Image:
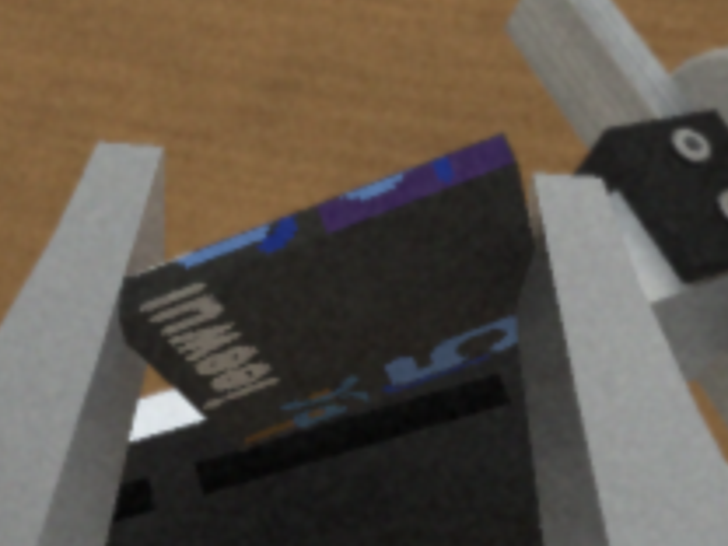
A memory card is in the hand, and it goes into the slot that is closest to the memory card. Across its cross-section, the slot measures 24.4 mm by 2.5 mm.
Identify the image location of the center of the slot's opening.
(354, 432)
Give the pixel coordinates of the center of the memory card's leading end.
(390, 379)
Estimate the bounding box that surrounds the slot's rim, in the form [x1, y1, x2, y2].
[194, 372, 511, 495]
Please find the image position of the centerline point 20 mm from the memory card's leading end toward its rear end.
(342, 294)
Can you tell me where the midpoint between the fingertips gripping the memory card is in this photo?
(342, 231)
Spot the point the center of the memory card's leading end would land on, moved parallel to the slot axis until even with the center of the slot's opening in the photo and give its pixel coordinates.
(385, 420)
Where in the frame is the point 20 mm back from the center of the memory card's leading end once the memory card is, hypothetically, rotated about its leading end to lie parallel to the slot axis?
(407, 231)
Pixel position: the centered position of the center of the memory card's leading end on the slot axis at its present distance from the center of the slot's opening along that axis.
(358, 392)
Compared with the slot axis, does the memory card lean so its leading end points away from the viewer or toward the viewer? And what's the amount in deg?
13 deg away
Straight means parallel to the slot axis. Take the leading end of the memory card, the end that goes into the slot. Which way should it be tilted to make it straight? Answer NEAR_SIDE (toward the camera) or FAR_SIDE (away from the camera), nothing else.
NEAR_SIDE
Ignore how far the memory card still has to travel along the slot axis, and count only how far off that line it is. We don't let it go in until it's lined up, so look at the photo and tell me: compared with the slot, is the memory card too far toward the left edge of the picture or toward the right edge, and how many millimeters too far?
Toward the right edge, 2.2 mm
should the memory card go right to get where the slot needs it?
no
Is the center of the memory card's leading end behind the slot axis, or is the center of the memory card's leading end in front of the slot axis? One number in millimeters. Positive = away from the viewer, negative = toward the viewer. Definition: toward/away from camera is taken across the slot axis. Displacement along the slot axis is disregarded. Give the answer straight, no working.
1.3
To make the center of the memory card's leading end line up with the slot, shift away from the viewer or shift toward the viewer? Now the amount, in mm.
1.3 mm toward
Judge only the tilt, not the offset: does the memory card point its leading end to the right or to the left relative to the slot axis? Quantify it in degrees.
10 deg right
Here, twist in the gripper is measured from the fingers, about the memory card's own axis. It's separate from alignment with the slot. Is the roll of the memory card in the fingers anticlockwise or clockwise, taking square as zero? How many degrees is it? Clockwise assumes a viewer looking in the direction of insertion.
22 deg anticlockwise
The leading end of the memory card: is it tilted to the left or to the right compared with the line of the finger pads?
Right
